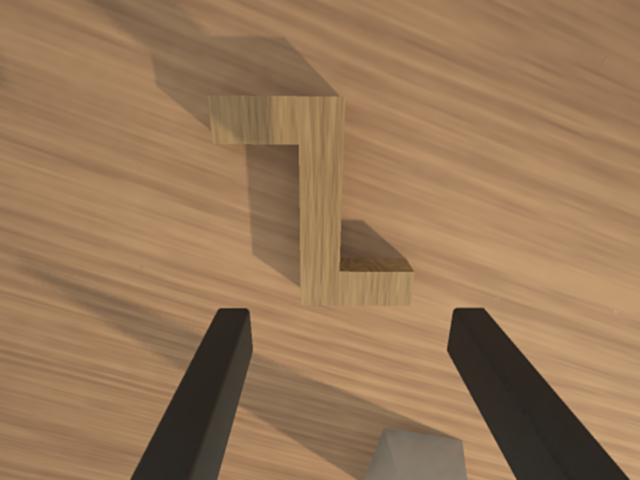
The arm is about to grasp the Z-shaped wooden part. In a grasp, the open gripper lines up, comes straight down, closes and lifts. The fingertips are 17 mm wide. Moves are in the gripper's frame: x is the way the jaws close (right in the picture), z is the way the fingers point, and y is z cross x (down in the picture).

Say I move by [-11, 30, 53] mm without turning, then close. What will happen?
The fingers miss it, and close on air.
